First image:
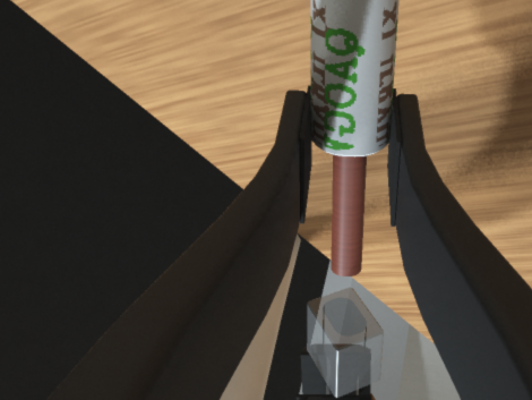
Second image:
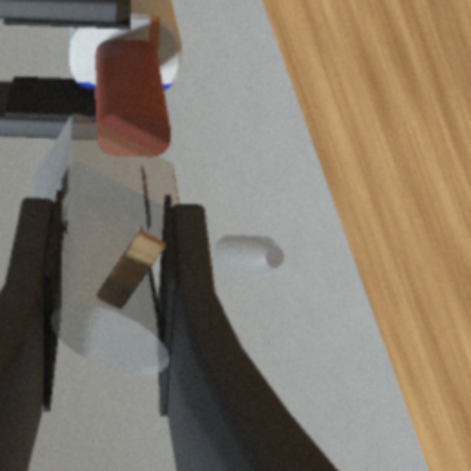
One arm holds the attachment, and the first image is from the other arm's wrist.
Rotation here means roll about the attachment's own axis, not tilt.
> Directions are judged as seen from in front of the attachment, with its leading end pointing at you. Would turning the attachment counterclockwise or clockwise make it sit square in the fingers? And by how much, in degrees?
28.2° clockwise
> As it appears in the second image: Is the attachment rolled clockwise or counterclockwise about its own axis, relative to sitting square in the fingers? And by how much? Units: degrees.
28.2° clockwise
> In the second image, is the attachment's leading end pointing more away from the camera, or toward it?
Away
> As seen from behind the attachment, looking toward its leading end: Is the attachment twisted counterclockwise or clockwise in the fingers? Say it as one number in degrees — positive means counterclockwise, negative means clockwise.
-28.2
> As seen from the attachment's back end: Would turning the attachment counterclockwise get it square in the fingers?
Yes
